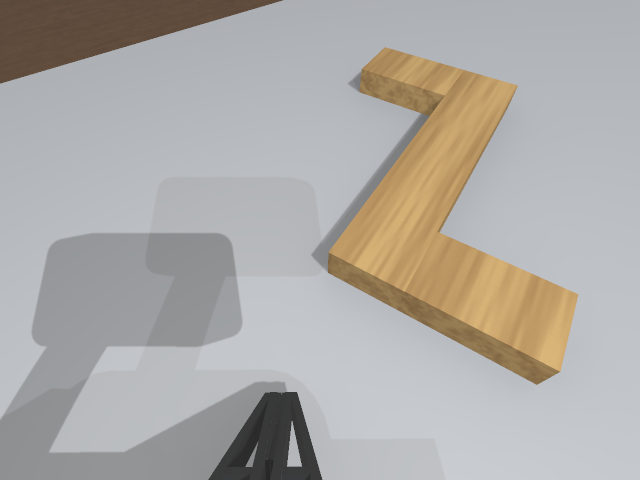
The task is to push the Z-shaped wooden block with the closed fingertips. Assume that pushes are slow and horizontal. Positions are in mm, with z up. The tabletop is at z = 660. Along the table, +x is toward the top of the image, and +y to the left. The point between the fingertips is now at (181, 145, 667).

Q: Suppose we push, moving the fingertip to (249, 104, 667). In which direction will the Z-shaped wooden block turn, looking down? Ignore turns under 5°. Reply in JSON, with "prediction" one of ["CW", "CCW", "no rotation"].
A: {"prediction": "no rotation"}
